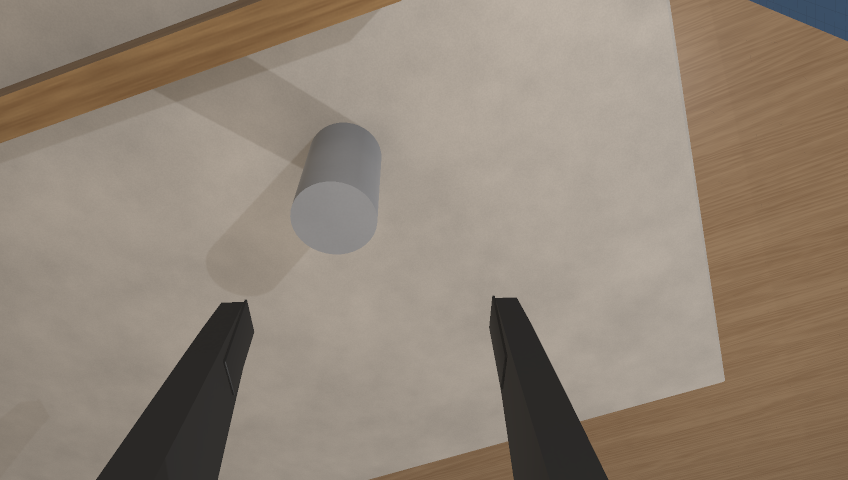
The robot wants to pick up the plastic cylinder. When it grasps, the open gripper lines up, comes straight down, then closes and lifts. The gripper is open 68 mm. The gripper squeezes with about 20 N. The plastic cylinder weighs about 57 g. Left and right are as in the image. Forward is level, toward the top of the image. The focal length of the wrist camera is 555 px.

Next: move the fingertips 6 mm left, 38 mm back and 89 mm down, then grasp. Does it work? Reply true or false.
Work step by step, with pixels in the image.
Open fingertips: (295, 244) and (444, 242)
Their height above the table: 53 mm
Way in: clear.
The fingers overlap it by 8 mm from their tips.
They meet a corner or a slope.
That's too steep for friction to hold.
Answer: false
